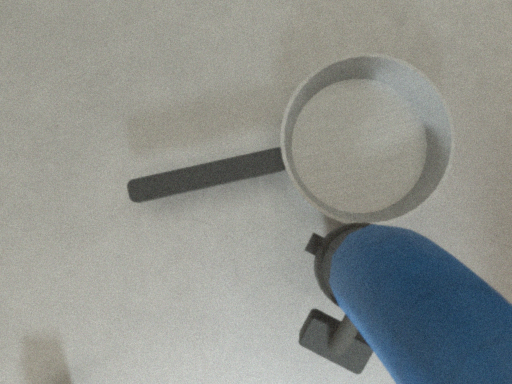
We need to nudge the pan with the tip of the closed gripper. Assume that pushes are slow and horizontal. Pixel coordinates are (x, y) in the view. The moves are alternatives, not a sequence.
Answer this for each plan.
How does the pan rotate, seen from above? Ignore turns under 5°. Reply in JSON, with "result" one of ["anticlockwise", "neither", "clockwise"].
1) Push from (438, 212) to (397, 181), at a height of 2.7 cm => {"result": "neither"}
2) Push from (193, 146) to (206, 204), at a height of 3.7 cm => {"result": "anticlockwise"}
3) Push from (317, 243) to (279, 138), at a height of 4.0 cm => {"result": "clockwise"}
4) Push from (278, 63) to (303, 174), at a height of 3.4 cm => {"result": "anticlockwise"}
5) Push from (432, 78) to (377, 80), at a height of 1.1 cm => {"result": "anticlockwise"}
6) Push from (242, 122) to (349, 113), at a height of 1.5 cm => {"result": "clockwise"}
